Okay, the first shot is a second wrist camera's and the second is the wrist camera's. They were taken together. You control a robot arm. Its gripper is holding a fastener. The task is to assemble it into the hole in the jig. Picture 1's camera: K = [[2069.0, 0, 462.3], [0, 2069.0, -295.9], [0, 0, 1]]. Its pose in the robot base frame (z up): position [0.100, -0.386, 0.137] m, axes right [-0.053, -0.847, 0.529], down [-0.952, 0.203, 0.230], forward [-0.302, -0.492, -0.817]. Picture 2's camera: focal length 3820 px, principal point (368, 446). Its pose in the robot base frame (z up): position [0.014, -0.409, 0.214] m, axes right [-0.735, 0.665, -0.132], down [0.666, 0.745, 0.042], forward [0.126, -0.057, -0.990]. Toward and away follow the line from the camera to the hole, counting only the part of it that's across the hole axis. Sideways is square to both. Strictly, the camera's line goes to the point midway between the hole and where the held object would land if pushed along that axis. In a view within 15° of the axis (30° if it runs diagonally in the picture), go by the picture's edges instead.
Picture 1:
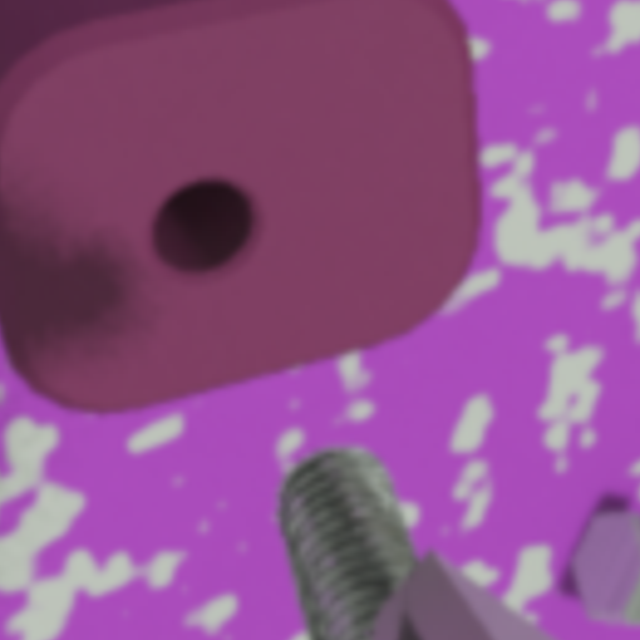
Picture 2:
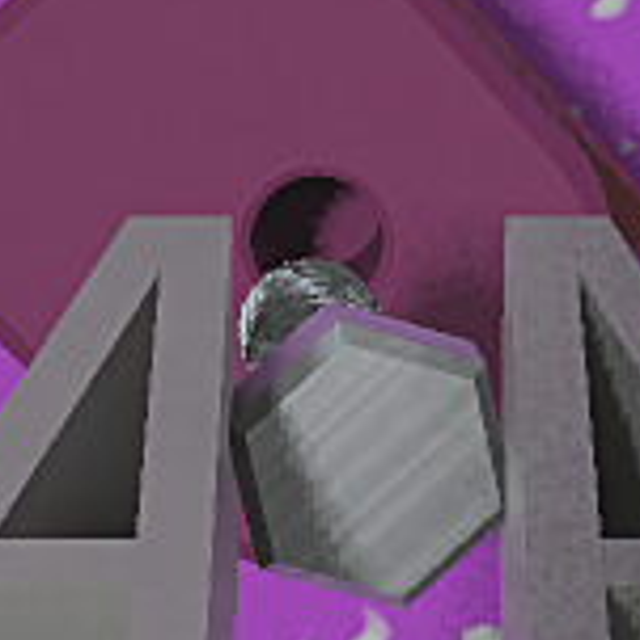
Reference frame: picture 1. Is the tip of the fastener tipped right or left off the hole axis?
right

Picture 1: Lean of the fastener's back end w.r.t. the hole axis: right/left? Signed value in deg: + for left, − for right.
7
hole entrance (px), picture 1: (204, 230)
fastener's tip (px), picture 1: (332, 490)
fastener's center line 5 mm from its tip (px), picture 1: (352, 560)
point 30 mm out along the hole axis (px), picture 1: (354, 536)
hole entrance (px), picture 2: (317, 242)
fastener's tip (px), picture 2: (309, 326)
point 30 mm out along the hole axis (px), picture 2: (307, 341)
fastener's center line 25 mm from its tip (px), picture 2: (373, 470)
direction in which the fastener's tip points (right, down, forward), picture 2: [-0.10, -0.23, 0.97]
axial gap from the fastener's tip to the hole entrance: 26.3 mm
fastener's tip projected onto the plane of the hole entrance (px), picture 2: (317, 241)
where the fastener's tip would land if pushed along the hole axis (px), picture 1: (204, 231)

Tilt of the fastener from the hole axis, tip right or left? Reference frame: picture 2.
left

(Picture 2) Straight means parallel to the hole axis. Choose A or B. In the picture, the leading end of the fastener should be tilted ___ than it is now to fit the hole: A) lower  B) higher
A

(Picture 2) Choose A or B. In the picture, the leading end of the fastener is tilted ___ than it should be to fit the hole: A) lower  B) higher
B
